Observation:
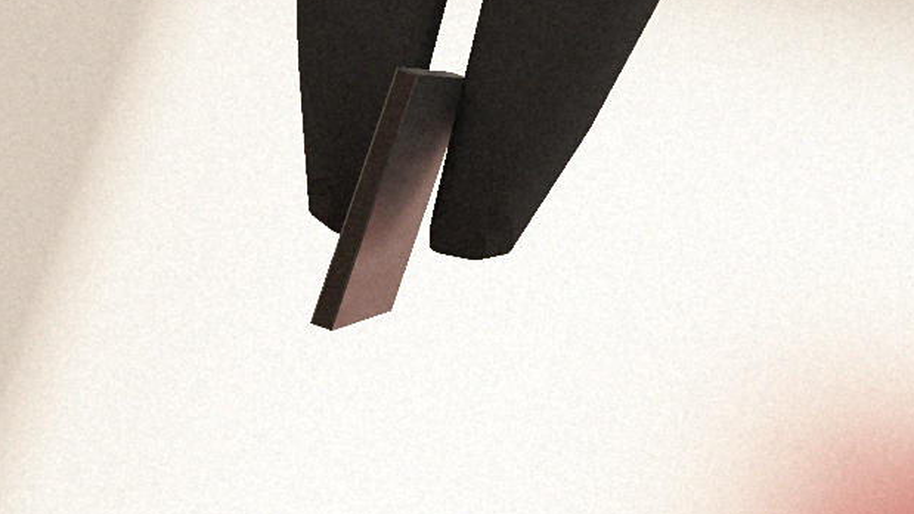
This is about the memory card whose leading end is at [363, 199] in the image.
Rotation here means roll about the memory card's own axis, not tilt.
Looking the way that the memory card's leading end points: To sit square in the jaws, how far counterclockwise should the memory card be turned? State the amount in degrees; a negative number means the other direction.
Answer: -8
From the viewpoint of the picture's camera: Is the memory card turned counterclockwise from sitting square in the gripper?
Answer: no
